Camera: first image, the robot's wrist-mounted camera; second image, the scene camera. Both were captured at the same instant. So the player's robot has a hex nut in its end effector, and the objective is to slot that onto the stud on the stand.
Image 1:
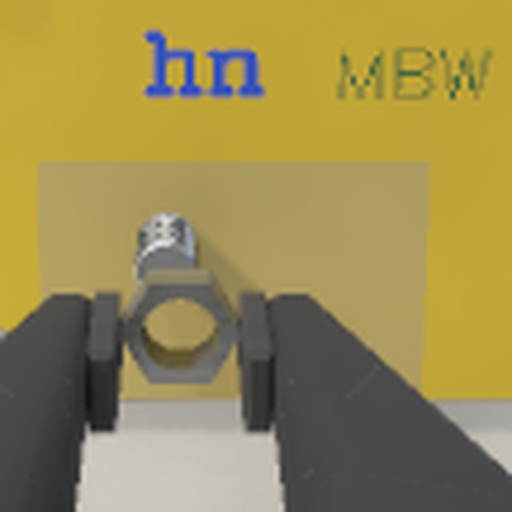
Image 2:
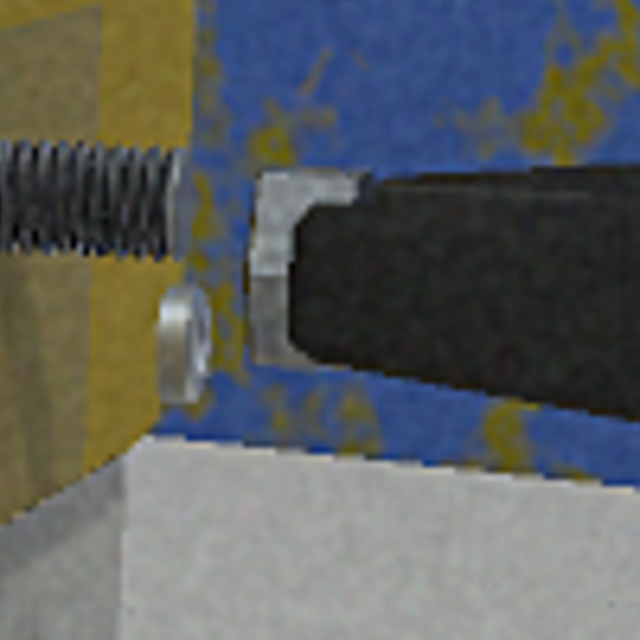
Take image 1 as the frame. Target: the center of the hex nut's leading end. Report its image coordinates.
[180, 314]
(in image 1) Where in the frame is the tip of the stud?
[165, 272]
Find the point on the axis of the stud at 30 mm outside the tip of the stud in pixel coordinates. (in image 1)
[162, 404]
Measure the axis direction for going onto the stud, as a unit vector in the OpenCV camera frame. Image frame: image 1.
[0.00, -0.22, 0.98]
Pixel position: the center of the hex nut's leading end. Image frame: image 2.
[261, 263]
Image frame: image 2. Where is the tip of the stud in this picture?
[185, 205]
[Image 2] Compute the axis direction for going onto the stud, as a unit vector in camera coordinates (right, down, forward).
[-0.98, -0.04, 0.18]
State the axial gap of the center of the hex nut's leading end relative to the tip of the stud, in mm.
4 mm
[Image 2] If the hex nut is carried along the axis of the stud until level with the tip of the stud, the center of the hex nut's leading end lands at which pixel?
[188, 259]
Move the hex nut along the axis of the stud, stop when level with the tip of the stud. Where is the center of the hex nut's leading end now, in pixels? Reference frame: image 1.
[180, 300]
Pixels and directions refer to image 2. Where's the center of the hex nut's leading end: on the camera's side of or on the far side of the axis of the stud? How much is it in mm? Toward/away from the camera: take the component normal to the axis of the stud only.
Far side, 2 mm
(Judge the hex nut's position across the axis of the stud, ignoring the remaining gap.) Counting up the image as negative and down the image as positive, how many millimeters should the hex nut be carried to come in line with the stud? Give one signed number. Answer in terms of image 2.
-3 mm
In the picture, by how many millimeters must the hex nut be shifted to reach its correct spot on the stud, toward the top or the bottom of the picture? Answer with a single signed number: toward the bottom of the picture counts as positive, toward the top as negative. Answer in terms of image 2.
-3 mm
